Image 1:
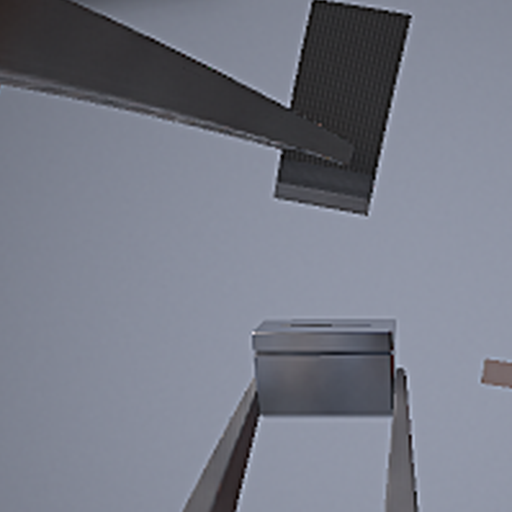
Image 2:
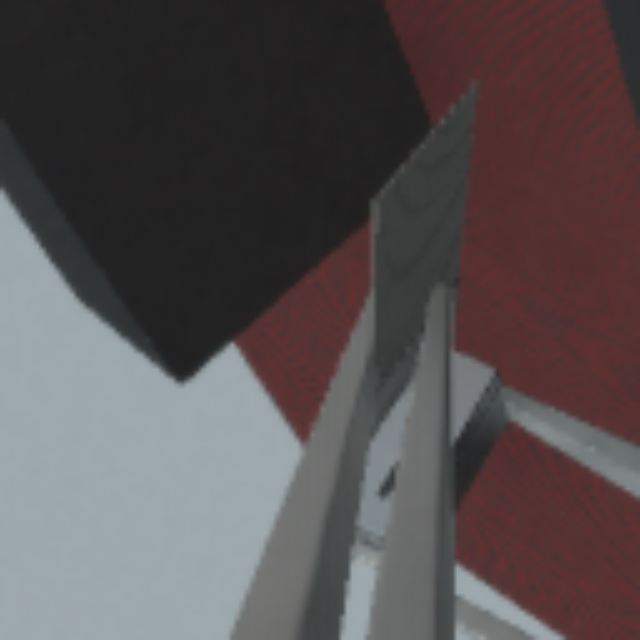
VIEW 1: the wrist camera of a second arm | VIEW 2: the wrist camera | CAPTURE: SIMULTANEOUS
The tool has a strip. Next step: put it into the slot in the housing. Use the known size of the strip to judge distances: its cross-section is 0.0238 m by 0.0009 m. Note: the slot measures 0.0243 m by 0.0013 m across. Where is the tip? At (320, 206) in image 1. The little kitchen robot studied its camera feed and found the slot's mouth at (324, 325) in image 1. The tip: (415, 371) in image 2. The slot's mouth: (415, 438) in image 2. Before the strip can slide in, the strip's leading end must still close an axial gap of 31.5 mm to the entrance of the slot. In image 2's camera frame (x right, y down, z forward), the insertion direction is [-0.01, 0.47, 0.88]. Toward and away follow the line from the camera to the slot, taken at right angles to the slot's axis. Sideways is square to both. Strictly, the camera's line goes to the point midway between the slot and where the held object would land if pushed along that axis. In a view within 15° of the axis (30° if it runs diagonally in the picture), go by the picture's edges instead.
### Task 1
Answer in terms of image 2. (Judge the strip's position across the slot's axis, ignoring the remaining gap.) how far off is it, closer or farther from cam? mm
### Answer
closer, 3.2 mm
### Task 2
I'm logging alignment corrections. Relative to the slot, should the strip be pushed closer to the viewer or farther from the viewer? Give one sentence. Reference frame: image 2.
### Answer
It should be pushed farther from the viewer.
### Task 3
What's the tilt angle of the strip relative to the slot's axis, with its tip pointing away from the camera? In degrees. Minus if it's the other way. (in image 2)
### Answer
-5
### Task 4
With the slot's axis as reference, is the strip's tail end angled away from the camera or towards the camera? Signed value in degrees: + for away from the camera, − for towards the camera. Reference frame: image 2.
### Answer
5
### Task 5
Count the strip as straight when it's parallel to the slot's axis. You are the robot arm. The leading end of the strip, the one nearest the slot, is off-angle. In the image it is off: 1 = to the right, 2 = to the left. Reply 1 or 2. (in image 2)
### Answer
2
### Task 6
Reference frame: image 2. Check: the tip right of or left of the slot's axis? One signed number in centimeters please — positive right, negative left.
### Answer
0.40
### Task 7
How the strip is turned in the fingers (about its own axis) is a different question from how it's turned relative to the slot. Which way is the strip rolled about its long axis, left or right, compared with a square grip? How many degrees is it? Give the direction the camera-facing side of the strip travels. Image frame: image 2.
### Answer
25° left
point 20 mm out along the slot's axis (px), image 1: (321, 249)
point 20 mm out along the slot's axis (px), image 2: (396, 393)
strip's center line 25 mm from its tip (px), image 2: (420, 268)
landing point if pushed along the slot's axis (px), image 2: (442, 445)
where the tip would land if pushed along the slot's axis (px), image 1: (325, 330)
